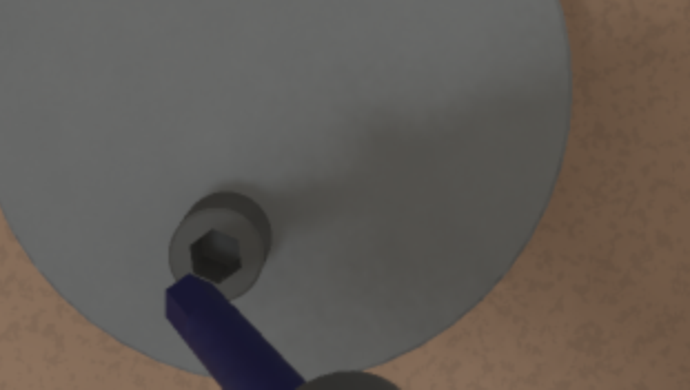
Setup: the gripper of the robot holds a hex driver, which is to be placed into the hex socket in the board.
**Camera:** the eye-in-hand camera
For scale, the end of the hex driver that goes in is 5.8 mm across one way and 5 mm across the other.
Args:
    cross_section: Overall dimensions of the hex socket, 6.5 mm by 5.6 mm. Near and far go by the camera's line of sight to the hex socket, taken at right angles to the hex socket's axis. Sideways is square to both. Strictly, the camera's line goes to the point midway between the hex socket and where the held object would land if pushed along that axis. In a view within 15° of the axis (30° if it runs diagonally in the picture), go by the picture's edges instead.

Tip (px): [188, 299]
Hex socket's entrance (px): [215, 256]
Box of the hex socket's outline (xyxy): [189, 229, 241, 283]
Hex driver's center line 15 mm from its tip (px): [227, 344]
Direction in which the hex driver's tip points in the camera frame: [-0.42, -0.01, 0.91]
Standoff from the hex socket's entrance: 1.2 cm
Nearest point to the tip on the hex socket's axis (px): [197, 289]
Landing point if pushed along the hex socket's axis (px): [207, 265]

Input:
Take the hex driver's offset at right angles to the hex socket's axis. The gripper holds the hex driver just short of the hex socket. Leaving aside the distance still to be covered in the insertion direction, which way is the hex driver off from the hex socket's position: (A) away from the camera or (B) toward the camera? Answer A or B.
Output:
A

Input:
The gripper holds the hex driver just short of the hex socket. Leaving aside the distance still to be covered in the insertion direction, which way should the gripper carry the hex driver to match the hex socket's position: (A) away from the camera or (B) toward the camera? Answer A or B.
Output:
B

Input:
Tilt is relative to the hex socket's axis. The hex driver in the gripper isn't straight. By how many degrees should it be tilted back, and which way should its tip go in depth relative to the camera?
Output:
13°, tip toward the camera

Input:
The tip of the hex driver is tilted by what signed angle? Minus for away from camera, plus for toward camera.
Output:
-13°

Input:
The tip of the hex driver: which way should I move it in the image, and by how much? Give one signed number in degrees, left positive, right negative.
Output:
-21°

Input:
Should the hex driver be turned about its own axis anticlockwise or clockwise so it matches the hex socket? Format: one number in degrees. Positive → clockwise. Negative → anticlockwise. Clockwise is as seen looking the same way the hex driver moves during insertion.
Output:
-7

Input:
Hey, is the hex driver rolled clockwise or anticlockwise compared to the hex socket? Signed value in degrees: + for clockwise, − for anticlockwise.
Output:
7
